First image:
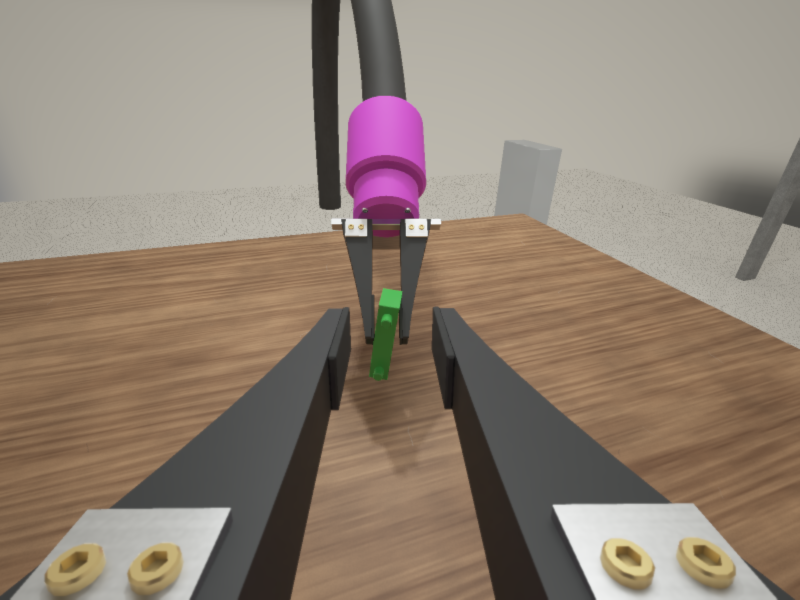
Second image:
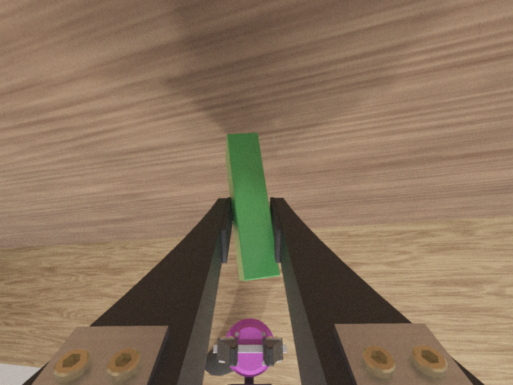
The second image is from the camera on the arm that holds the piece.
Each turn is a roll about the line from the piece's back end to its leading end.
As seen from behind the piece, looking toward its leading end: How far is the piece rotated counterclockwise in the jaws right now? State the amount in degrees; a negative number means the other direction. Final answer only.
7
